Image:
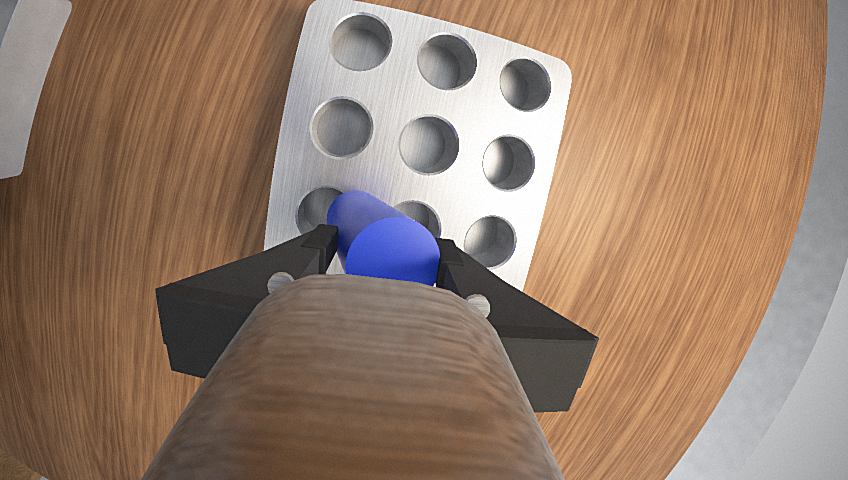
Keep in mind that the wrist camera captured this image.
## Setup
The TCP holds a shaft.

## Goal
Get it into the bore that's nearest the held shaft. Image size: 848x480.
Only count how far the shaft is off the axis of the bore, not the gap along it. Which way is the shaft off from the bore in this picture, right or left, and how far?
Right, 16.0 mm
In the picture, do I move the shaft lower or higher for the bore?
Move it higher in the picture.
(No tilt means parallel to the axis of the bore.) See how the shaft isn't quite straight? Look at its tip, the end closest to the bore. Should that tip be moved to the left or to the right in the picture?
Right
